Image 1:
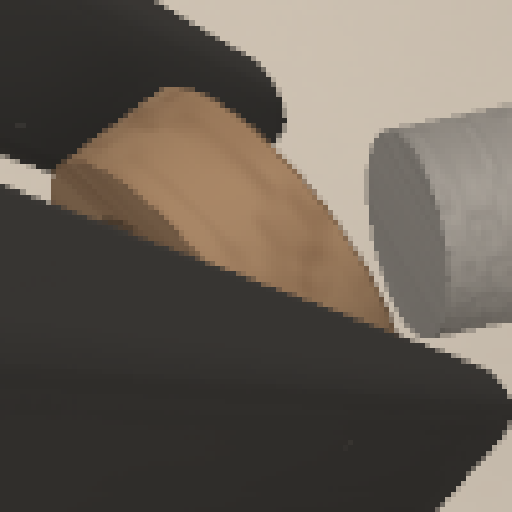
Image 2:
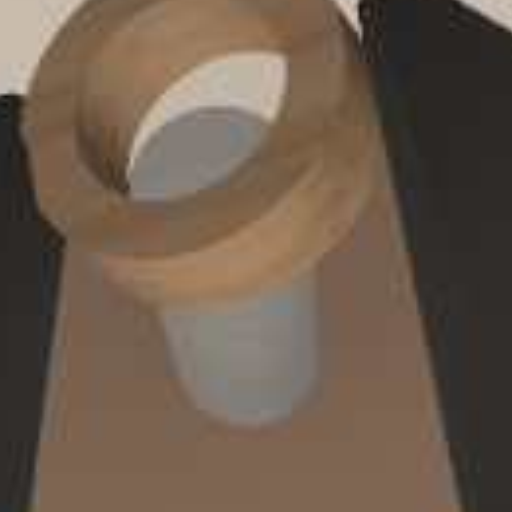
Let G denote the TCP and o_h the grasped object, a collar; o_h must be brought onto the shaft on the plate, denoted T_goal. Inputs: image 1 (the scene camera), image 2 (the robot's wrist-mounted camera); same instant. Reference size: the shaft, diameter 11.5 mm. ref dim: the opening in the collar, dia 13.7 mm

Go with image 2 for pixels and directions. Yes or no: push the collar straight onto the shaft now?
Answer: No. Tilt the collar's back end 19.6° right and 13.9° towards the camera, pivoting on its leading end. Shift the collar 1.1 mm left. Then guide it straight on.
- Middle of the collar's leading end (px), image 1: (279, 246)
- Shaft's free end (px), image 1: (407, 234)
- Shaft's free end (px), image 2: (218, 191)
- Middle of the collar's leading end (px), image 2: (228, 150)
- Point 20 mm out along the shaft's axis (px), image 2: (197, 80)
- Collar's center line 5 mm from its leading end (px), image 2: (193, 112)
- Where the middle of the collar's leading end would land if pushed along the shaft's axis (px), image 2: (234, 186)
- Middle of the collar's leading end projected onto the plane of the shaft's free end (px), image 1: (399, 220)

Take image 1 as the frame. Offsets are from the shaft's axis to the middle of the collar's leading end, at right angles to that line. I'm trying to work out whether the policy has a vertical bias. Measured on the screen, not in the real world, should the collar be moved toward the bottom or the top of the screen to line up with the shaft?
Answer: Bottom

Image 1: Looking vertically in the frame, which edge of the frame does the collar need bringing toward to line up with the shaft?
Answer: The bottom edge
